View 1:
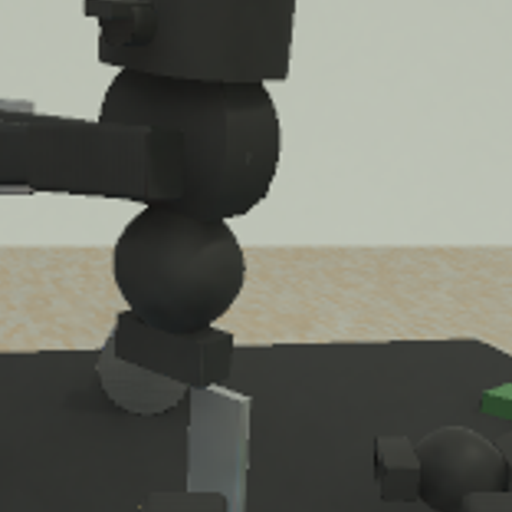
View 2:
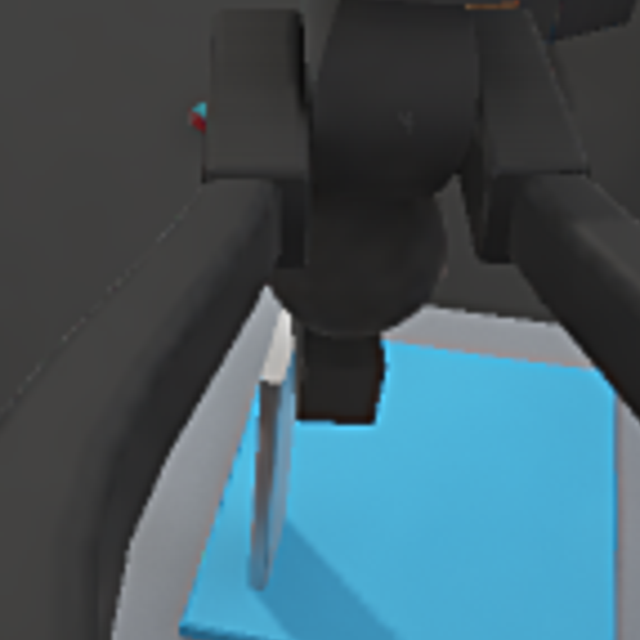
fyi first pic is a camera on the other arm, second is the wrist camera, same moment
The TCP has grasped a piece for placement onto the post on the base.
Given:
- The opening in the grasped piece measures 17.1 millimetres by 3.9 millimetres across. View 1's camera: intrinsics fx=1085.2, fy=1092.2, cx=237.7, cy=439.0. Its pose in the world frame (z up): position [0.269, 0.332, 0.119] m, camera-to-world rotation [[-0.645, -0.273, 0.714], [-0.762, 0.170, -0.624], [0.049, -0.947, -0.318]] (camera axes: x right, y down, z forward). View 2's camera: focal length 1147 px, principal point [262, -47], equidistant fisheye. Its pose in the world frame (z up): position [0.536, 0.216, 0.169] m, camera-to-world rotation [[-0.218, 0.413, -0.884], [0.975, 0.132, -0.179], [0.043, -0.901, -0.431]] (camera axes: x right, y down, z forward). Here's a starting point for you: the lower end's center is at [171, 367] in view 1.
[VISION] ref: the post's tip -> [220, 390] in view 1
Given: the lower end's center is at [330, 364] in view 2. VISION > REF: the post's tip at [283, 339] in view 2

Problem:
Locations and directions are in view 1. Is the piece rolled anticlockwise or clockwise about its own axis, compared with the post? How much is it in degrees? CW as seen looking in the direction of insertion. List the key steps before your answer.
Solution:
Across its lower end, its midline runs from [129, 351] to [215, 384]
Matched to the post, that would run from [138, 349] to [206, 387]
So it's rolled about 12° anticlockwise
Answer: Anticlockwise, 12°

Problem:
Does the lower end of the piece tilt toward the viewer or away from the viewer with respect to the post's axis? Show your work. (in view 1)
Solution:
If it were straight, the piece would be seen about 75° from end-on
It's seen about 70° from end-on
Its top leans 75 - 70 = 5° toward the viewer, so its lower end points away from the viewer
Answer: Away

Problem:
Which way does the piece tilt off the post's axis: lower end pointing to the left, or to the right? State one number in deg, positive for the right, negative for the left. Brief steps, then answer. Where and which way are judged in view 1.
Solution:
Lower end at [171, 367]
50 mm back along its center line: [190, 103]
If it were straight, that would be at [179, 100]
The difference has a component of 11.9 px to the right
At about 5.55 px/mm, that's 11.9 / 5.55 = 2.1 mm
Its top leans asin(2.1 / 50) = 2° that way, so its lower end points to the left
Answer: -2
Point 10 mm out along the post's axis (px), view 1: [222, 340]
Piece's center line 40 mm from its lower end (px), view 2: [374, 81]
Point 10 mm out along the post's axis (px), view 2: [288, 284]
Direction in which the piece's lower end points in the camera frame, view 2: [-0.09, 0.93, 0.34]
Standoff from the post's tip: 3.9 mm
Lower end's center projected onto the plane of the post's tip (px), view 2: [328, 385]
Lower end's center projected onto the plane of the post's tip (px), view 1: [170, 386]
